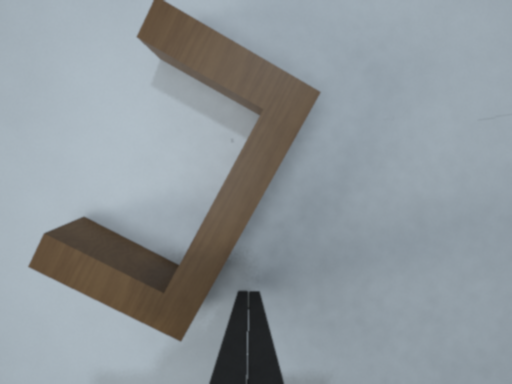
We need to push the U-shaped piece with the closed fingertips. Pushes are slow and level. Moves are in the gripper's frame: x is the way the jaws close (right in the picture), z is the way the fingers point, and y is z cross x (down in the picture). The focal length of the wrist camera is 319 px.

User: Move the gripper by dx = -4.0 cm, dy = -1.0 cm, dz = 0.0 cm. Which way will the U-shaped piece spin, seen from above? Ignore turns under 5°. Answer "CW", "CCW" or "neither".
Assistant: CW
